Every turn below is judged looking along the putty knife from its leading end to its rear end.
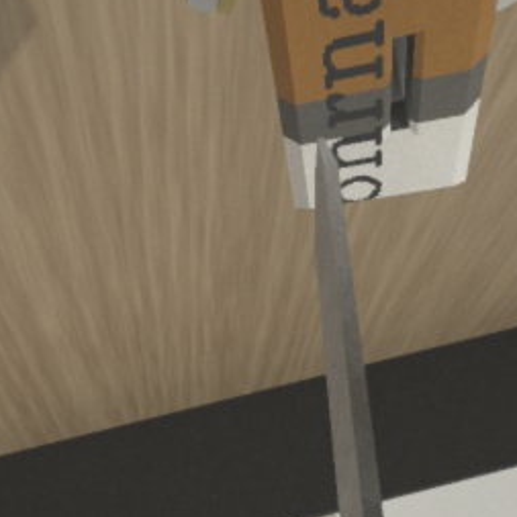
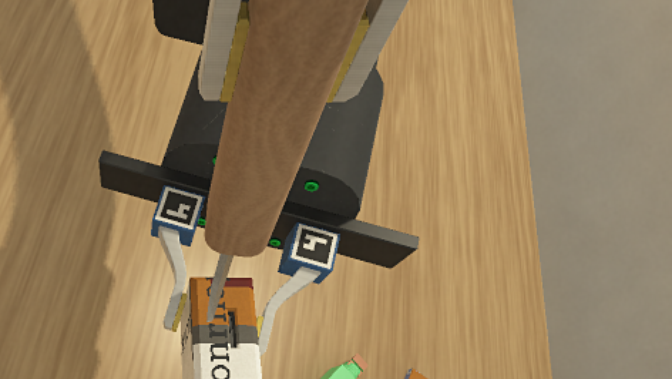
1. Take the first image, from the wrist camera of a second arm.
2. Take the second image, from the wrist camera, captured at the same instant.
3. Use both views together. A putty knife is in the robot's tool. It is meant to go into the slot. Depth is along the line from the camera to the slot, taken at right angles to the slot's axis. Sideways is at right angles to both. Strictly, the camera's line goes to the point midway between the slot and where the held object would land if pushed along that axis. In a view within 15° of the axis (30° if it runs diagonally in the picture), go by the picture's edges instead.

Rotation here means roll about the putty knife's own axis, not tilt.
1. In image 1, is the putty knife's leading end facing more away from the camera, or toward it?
Away
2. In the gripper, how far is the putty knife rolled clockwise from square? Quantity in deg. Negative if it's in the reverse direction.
-8
